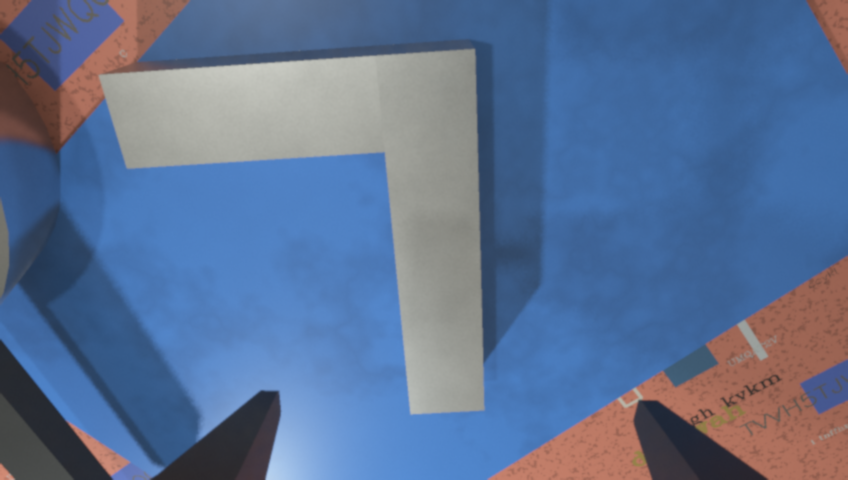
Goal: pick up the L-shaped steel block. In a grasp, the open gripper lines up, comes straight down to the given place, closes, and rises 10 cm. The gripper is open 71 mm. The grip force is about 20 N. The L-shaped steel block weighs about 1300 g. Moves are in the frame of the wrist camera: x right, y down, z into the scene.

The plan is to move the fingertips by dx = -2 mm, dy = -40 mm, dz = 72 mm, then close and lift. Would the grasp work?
No

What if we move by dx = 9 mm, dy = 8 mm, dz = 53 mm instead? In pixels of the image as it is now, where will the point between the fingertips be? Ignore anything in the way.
(478, 381)

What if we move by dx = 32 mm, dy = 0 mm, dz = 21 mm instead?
(589, 379)
